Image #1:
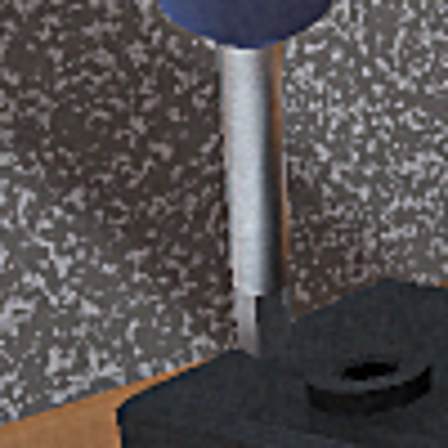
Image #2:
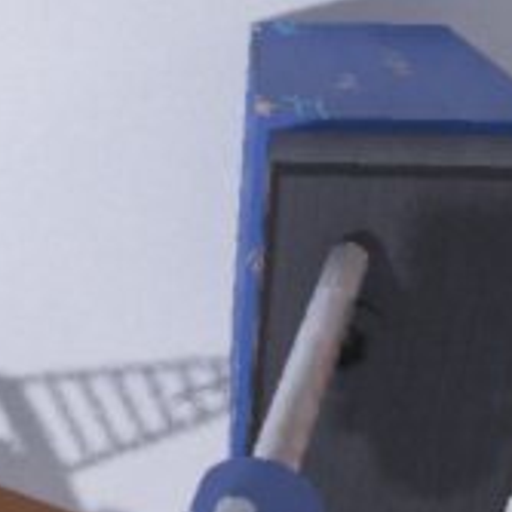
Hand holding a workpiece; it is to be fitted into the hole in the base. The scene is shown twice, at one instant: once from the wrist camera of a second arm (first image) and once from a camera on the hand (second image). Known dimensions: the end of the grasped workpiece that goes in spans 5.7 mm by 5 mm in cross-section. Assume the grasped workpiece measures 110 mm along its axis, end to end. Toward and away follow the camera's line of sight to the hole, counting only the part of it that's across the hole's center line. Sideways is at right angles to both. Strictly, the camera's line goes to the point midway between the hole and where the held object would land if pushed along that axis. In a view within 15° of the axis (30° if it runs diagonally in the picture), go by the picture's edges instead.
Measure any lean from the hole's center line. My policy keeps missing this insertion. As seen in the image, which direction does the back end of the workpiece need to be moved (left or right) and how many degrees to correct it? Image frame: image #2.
Right, 21 degrees
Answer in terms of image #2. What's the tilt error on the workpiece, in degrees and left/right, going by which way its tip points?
21° right
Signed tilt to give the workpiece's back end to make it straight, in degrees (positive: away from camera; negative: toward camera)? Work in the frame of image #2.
-15°
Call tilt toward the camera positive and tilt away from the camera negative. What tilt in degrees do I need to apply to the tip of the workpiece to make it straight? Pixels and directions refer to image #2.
-15°
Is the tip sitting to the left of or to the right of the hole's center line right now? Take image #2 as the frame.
Right
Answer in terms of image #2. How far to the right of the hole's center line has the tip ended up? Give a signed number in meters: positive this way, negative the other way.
+0.0035
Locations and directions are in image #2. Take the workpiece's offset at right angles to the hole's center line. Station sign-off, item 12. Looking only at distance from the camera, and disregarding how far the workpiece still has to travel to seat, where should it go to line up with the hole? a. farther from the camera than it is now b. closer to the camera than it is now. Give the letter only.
a
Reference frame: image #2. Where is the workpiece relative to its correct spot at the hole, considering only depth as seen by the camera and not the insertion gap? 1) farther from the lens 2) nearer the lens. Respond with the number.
2
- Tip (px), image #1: (265, 342)
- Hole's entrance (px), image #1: (367, 367)
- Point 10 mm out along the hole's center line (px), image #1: (357, 279)
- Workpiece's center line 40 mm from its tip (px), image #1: (249, 48)
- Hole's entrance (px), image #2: (345, 350)
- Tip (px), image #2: (349, 258)
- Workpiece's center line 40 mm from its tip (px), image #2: (274, 465)
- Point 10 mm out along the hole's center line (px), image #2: (351, 376)
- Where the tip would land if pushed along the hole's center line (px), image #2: (348, 255)
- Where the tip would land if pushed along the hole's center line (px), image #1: (266, 352)
